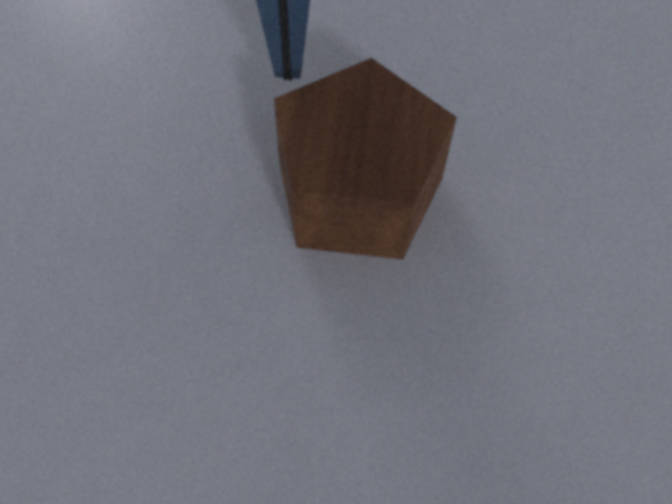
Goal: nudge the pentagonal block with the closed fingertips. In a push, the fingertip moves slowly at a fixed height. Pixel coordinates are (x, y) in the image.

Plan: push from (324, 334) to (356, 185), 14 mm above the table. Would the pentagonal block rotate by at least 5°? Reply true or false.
false
